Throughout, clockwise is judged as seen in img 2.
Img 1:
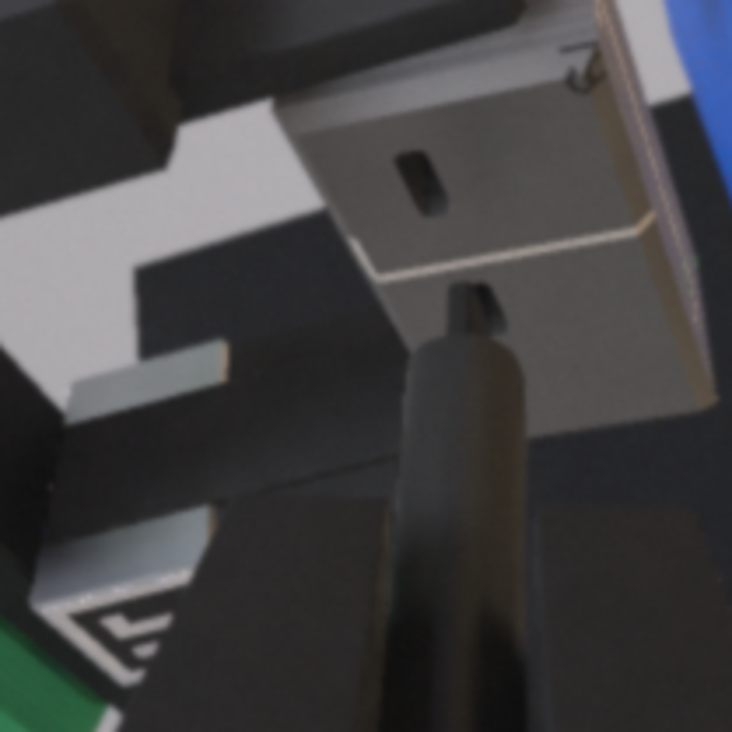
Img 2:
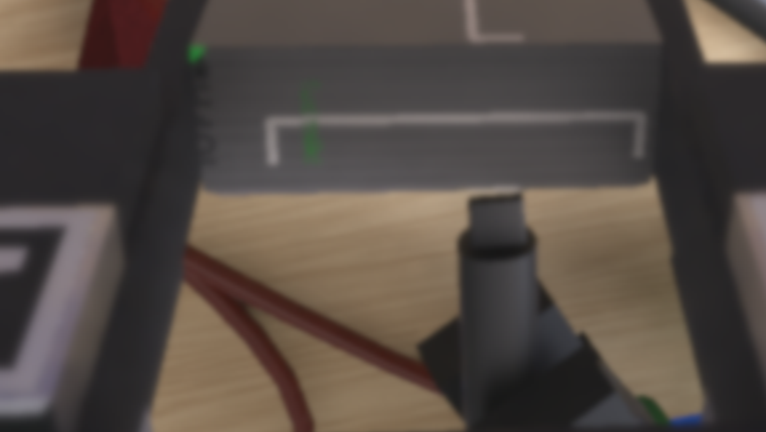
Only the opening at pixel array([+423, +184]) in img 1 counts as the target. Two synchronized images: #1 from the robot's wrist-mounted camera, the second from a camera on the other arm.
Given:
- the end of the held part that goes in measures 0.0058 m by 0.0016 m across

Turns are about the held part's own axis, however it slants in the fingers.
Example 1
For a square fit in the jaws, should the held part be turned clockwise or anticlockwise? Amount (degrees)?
16.1° anticlockwise

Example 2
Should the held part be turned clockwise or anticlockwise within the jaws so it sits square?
Anticlockwise
